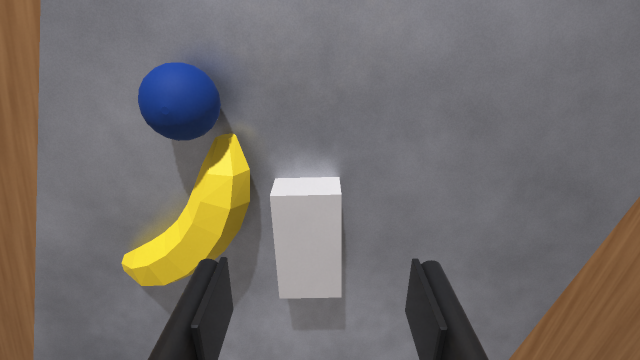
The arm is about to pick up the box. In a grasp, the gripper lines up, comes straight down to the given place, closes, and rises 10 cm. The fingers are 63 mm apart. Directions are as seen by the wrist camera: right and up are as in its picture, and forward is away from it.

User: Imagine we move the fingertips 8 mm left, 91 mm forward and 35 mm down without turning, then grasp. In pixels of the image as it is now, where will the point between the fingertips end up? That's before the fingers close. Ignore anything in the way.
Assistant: (306, 295)

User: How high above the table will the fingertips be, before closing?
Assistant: 15 mm

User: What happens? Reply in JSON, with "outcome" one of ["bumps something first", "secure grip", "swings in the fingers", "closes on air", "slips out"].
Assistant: {"outcome": "secure grip"}

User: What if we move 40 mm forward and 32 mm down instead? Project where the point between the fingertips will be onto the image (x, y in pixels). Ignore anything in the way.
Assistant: (319, 326)

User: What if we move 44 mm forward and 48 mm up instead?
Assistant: (319, 157)

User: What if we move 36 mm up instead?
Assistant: (319, 182)

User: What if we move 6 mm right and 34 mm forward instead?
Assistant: (332, 261)

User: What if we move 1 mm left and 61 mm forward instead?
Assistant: (318, 249)

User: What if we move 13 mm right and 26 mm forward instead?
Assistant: (348, 265)

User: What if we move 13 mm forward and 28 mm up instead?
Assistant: (319, 204)

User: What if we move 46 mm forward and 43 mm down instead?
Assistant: (319, 342)
